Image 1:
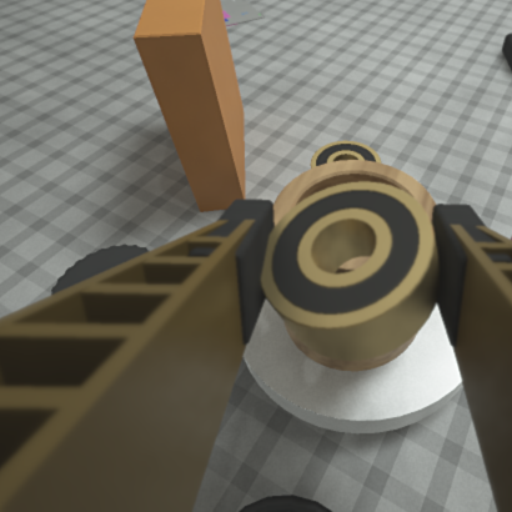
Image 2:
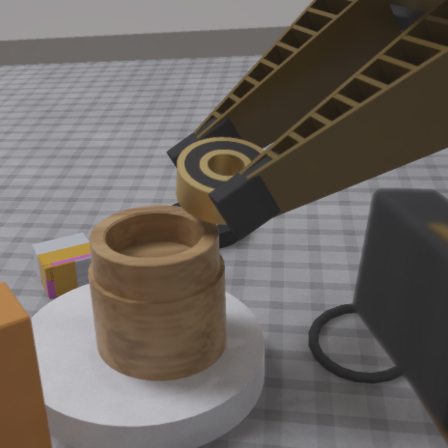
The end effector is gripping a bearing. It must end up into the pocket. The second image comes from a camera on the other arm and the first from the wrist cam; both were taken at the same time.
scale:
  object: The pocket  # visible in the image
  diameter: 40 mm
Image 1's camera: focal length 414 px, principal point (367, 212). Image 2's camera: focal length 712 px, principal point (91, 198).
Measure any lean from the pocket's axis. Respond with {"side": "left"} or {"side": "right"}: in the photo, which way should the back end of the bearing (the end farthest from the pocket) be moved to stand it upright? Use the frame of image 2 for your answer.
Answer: {"side": "left"}

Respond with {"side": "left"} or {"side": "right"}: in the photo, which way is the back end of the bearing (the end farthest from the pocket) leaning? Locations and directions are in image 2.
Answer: {"side": "right"}

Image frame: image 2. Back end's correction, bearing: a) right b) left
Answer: b

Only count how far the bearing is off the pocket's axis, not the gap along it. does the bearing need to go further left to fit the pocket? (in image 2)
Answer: yes

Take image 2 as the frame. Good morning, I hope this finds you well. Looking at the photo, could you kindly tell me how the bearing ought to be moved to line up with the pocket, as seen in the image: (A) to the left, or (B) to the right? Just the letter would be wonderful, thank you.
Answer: A

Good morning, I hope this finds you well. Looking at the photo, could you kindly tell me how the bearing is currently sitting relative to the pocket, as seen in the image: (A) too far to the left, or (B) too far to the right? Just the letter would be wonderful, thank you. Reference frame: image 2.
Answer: B

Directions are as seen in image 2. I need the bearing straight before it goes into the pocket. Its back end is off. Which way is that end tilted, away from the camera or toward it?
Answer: Toward the camera.

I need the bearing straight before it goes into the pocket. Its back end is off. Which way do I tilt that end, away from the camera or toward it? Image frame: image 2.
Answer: Away from the camera.

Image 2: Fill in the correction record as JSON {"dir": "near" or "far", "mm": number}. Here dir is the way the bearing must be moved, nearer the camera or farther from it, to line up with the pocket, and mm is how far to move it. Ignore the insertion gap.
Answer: {"dir": "near", "mm": 11}

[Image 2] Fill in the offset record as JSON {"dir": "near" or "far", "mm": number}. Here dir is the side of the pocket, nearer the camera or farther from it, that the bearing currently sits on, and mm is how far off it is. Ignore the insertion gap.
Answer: {"dir": "far", "mm": 11}

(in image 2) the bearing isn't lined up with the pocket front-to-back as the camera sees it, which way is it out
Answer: back, away from the camera
